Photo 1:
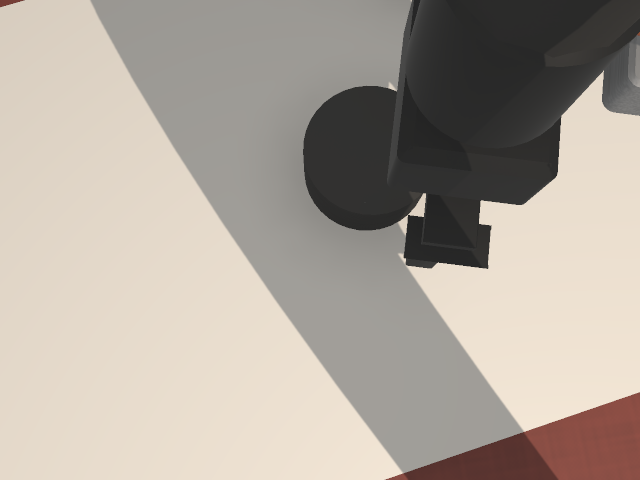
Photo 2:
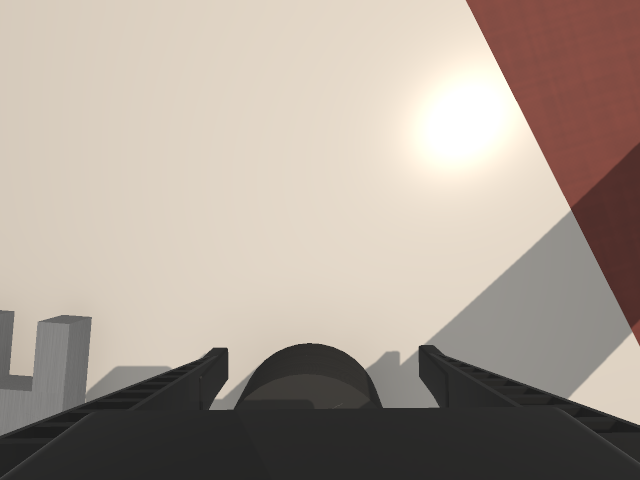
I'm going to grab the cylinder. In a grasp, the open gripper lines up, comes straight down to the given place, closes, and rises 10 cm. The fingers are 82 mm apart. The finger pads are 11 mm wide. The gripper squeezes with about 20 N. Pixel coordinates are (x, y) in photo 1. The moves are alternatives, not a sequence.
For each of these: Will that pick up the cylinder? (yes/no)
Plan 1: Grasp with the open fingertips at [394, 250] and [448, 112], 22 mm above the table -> no
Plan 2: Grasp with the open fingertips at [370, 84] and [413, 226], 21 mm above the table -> yes
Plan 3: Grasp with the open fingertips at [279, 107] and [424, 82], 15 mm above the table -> no
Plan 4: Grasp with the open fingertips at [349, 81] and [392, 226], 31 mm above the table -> yes
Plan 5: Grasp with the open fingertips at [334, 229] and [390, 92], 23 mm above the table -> yes
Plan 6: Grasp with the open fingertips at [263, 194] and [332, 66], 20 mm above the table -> no
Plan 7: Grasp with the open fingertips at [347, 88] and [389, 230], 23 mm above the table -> yes
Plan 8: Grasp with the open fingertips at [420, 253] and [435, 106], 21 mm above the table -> no
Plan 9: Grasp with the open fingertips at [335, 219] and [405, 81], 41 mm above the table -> no
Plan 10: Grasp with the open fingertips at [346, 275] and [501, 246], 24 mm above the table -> no
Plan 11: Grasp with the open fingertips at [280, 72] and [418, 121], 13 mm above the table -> no
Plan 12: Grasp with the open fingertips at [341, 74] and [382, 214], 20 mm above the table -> no
